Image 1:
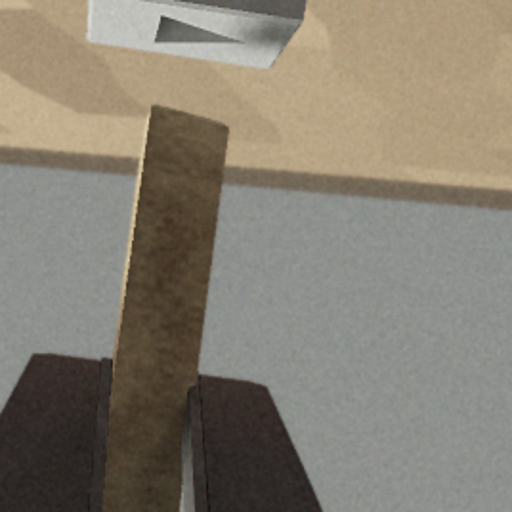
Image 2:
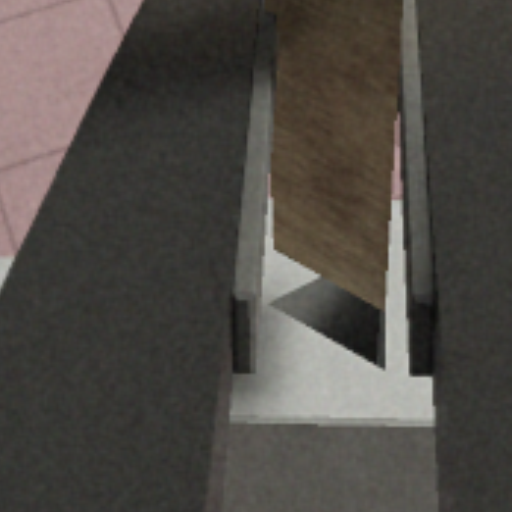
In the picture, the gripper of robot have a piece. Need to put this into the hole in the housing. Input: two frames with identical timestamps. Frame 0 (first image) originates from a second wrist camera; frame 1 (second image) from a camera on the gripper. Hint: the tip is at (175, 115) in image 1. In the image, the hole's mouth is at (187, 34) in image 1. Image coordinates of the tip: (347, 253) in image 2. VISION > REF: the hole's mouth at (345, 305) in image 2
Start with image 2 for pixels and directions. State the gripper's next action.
It's lined up and straight, so guide it straight in.
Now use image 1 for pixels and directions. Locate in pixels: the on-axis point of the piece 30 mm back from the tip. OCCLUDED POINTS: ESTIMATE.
(133, 422)
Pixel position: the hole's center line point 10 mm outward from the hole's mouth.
(173, 132)
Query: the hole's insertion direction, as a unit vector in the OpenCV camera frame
[0.14, -0.98, 0.12]
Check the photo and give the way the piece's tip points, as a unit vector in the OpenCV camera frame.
[0.14, -0.98, 0.12]
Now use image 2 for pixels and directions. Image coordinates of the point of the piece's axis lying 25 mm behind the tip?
(352, 66)
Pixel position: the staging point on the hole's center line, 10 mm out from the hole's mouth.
(348, 242)
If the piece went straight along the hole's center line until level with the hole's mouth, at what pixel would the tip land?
(345, 305)
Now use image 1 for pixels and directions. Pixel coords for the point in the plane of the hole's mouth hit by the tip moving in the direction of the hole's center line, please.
(187, 34)
